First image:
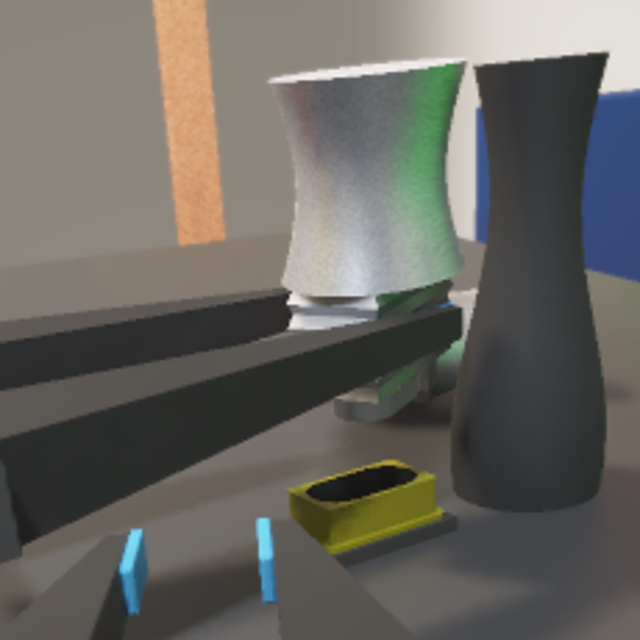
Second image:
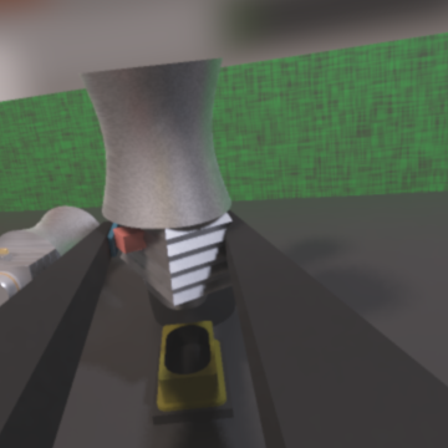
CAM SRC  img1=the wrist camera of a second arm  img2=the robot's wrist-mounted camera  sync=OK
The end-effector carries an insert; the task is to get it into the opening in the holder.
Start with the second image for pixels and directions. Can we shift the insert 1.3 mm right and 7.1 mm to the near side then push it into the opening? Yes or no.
No. Swing the insert's upper end 2 degrees left, pivoting on its lower end. Twist it 28 degrees clockwise, as seen from its upper end. Then make that move, and push it straight in.
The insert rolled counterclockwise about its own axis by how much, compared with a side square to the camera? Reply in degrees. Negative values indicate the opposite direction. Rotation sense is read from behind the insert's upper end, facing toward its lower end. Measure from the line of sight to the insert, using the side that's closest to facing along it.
24
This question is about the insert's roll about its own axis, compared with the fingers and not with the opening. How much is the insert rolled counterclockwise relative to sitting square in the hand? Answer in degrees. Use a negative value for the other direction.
28
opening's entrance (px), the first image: [362, 483]
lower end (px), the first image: [376, 402]
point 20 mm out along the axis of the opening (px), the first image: [359, 410]
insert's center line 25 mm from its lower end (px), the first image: [374, 306]
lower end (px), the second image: [175, 291]
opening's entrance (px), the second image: [187, 347]
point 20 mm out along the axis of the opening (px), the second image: [179, 299]
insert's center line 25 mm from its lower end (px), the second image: [167, 227]
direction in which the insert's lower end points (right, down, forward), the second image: [0.10, 0.93, 0.36]
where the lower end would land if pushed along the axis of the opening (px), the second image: [182, 337]
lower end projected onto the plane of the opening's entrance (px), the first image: [379, 475]
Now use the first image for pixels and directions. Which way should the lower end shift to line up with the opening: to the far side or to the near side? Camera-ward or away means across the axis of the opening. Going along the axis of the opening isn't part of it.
near side
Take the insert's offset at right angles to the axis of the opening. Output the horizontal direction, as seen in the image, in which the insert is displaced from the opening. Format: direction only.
right
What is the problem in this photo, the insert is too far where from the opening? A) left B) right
B
